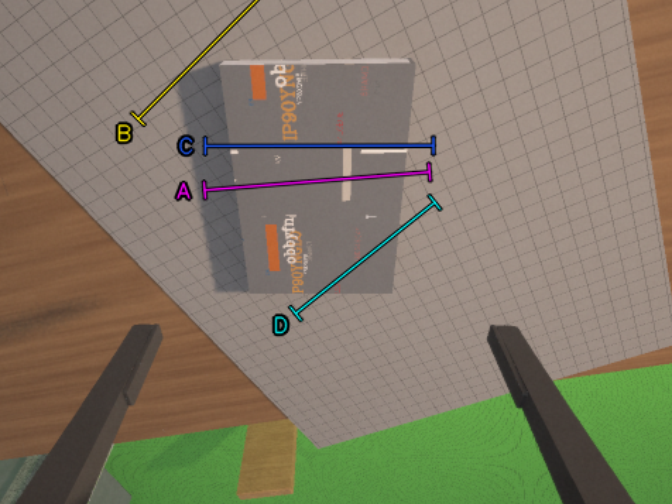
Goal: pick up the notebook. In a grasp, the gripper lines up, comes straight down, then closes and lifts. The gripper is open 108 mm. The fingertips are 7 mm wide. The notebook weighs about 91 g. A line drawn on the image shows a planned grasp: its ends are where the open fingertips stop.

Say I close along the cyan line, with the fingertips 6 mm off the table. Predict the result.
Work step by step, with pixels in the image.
Open fingertips: (295, 313) and (434, 202)
Way in: clear.
The fingers overlap it by 5 mm from their tips.
They meet a corner or a slope.
That's too steep for friction to hold.
Answer: It slips out as the fingers close.
